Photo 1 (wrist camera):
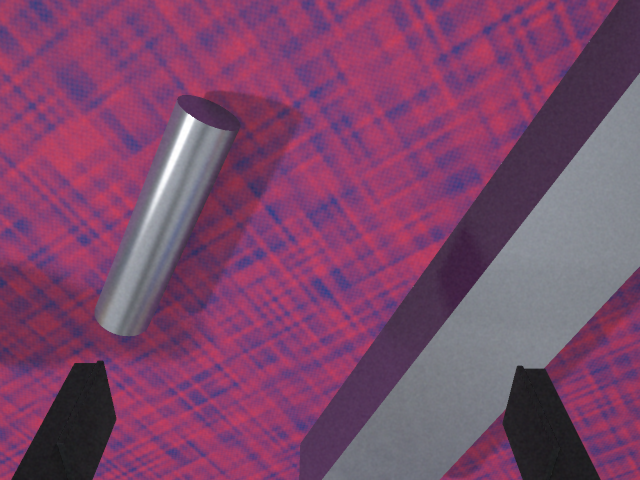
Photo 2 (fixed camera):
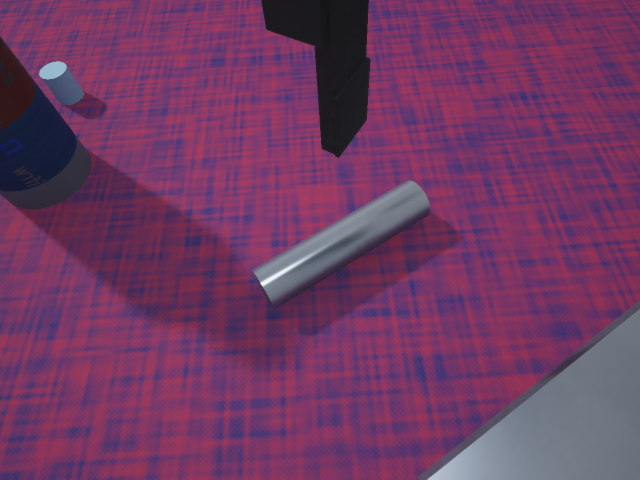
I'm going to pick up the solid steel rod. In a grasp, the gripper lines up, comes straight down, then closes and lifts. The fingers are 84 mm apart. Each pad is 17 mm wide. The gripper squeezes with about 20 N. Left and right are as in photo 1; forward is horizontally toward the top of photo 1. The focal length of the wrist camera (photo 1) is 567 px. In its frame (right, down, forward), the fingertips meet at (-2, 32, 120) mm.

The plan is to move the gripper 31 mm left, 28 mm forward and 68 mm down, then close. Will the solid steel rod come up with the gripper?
Yes
